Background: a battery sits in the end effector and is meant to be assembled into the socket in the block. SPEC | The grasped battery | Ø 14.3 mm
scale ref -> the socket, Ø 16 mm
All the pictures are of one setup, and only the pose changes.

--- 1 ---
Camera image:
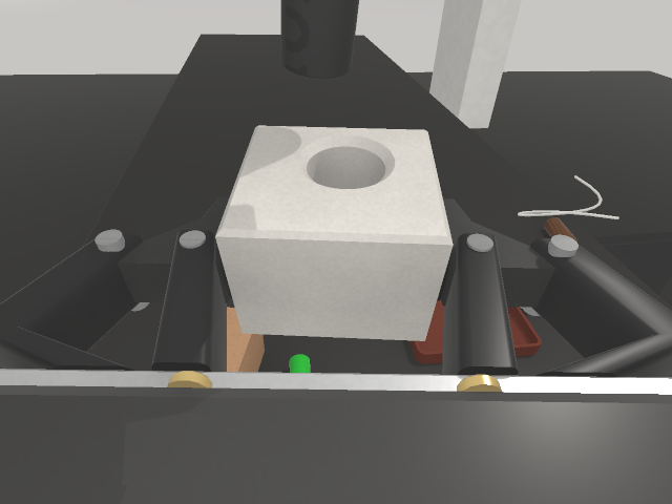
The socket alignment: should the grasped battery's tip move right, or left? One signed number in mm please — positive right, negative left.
6

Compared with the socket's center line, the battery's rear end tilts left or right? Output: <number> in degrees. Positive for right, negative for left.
5

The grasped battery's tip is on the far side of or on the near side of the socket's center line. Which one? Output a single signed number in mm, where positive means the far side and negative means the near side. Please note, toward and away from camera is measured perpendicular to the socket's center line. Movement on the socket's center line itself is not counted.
15
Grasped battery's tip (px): (316, 65)
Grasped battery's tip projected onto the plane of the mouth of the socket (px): (317, 123)

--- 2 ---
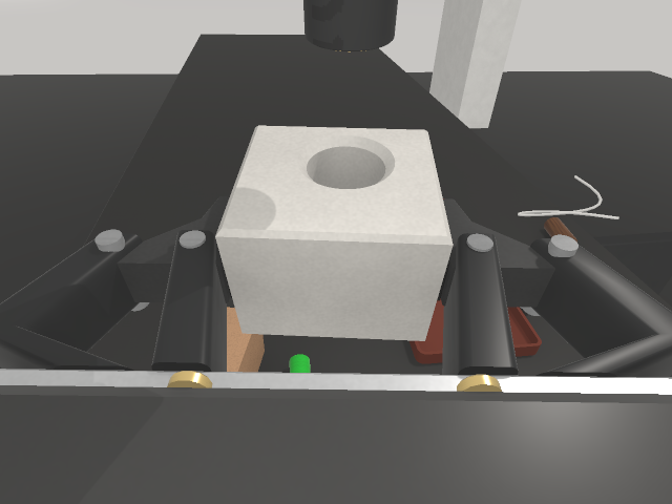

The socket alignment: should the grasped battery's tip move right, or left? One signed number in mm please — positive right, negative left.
0

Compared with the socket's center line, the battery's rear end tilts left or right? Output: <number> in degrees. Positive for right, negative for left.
0

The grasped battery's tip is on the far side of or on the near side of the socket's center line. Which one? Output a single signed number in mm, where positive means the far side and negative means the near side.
0
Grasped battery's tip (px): (349, 36)
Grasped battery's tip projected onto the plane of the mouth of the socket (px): (346, 160)
